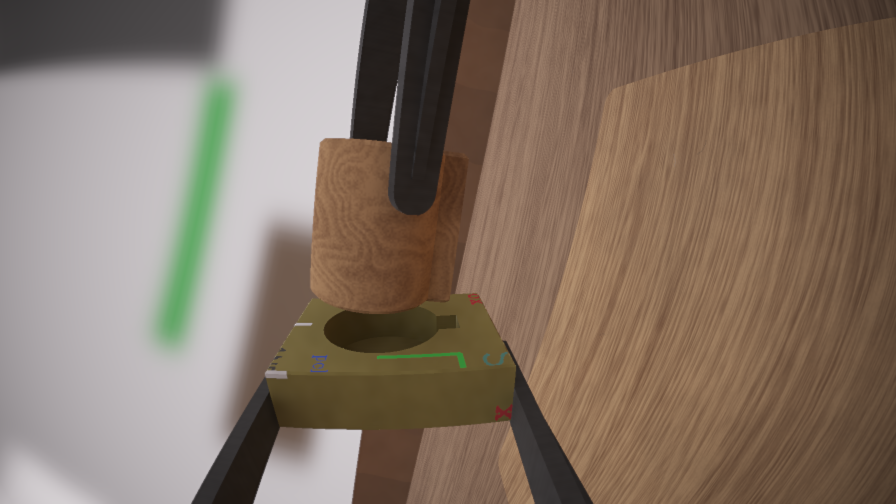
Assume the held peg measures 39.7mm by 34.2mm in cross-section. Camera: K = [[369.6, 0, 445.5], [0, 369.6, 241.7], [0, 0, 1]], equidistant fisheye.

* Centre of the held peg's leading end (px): (369, 291)
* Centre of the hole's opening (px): (381, 324)
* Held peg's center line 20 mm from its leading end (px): (375, 222)
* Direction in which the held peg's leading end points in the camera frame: [-0.13, 0.97, 0.20]
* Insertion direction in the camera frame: [0.01, 0.98, 0.22]
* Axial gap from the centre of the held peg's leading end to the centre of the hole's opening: 10.7 mm
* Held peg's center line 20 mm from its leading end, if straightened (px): (365, 222)
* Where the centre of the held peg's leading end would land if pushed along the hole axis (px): (372, 324)
